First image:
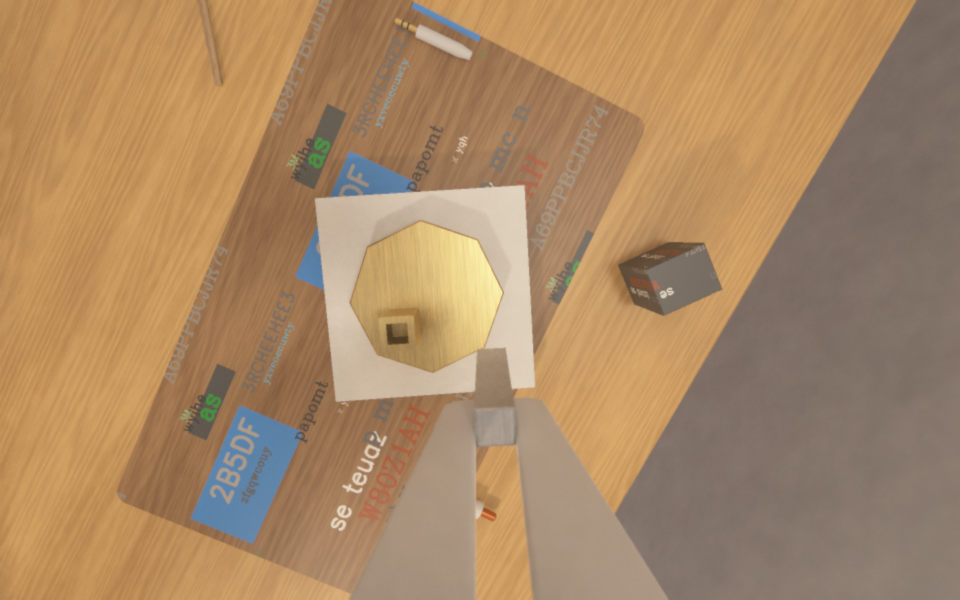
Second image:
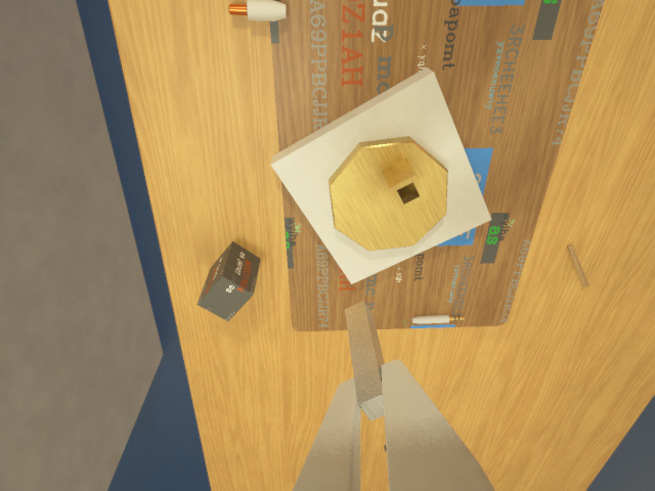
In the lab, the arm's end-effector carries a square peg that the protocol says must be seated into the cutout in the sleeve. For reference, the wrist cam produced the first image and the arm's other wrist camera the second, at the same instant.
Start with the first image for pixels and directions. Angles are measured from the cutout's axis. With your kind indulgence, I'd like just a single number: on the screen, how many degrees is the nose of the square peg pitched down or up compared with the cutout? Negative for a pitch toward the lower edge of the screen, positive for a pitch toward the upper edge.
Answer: +3°
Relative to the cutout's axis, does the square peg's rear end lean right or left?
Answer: Left
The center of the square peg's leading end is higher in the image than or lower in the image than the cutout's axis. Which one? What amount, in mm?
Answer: 4.9 mm higher
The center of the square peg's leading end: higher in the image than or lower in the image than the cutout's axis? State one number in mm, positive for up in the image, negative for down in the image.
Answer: 4.9
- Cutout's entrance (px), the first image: [397, 333]
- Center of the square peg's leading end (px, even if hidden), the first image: [492, 361]
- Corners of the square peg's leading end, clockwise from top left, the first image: [478, 350], [504, 348], [505, 373], [480, 374]
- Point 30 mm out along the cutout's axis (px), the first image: [388, 346]
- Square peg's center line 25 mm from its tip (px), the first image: [493, 386]
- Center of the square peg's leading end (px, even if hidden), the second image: [358, 311]
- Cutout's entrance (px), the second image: [408, 193]
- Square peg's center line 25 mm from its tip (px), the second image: [366, 349]
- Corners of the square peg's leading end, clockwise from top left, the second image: [346, 309], [363, 301], [371, 314], [354, 322]
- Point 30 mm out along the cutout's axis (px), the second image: [419, 217]
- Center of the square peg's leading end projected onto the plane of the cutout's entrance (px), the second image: [346, 227]
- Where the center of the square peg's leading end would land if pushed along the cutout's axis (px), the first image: [483, 323]
